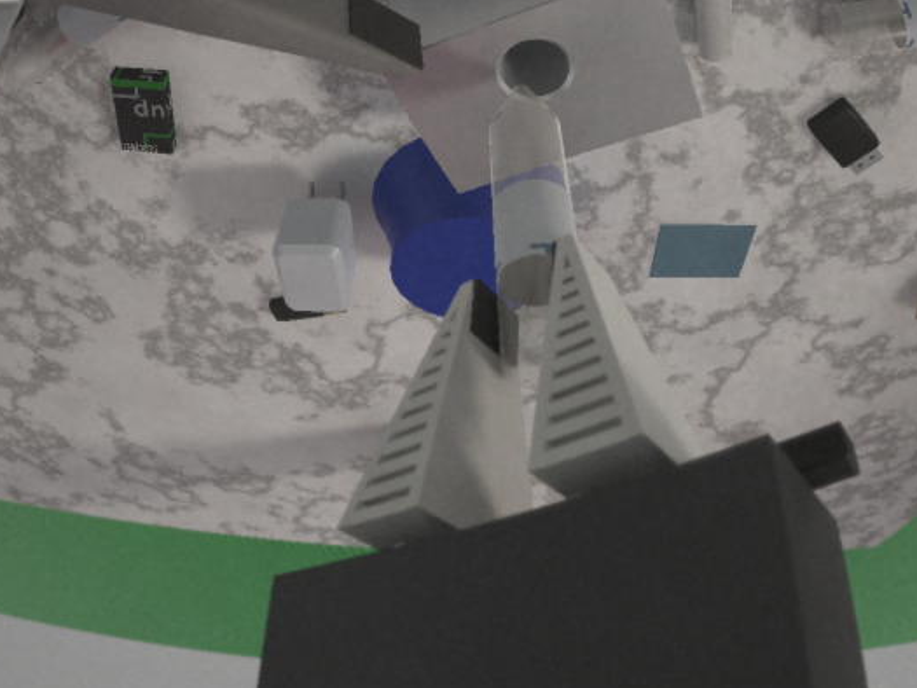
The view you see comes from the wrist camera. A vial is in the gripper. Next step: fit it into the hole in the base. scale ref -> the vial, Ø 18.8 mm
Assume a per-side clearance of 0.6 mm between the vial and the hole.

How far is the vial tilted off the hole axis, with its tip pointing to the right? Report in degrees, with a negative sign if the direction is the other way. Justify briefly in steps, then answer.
Tip at (520, 91)
50 mm back along its center line: (534, 224)
If it were straight, that would be at (525, 218)
The difference has a component of 7.6 px to the right
At about 4.32 px/mm, that's 7.6 / 4.32 = 1.8 mm
Its rear end leans asin(1.8 / 50) = 2° that way, so its tip points to the left
=> -2
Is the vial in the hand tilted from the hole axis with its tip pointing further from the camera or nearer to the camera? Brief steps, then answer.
If it were straight, the vial would be seen about 36° from end-on
It's seen about 38° from end-on
Its rear end leans 38 - 36 = 2° further from the camera, so its tip points nearer to the camera
=> nearer
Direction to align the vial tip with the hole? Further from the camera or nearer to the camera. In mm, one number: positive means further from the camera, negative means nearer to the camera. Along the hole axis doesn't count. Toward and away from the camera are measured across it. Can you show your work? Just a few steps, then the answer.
Tip at (520, 91), hole at (535, 71)
Gap along the axis ≈ 7.9 mm
Pushed straight in, it lands at (520, 75)
Its miss has a component of 3.3 px further from the camera
Scale that way ≈ 2.87 px/mm
Offset = 3.3 / 2.87 = 1.1 mm
=> -1.1
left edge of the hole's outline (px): (500, 73)
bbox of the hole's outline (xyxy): [500, 41, 569, 99]
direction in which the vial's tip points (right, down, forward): [-0.07, -0.80, 0.60]
